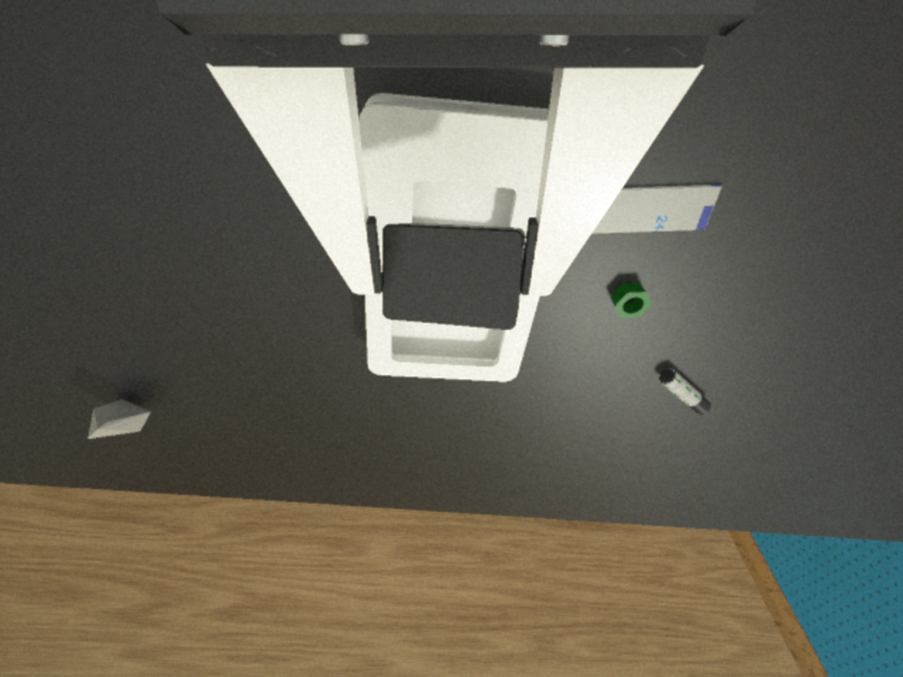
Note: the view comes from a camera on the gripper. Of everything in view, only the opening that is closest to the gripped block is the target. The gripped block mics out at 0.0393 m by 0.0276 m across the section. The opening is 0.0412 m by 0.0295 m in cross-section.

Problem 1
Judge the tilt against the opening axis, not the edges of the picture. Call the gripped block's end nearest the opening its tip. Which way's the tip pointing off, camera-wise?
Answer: Away from the camera.
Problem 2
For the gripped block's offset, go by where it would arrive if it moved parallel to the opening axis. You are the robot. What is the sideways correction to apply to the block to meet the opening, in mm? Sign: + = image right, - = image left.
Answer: +1 mm
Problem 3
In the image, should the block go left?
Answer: No
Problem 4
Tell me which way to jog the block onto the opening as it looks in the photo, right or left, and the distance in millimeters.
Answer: Right, 1 millimeter
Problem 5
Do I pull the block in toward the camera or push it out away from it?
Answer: Push it out away from the camera, 4 mm.
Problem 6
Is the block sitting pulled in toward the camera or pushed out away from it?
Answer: Pulled in toward the camera, 4 mm.
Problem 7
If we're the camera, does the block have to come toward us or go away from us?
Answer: away from us
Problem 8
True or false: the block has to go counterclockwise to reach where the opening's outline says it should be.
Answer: False.
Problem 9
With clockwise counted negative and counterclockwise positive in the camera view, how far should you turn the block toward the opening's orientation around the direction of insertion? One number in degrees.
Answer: -5°
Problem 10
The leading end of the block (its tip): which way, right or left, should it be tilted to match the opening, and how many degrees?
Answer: Left, 9°
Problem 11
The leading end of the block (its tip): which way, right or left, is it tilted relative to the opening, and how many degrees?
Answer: Right, 9°
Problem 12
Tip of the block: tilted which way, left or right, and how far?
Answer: 9° to the right
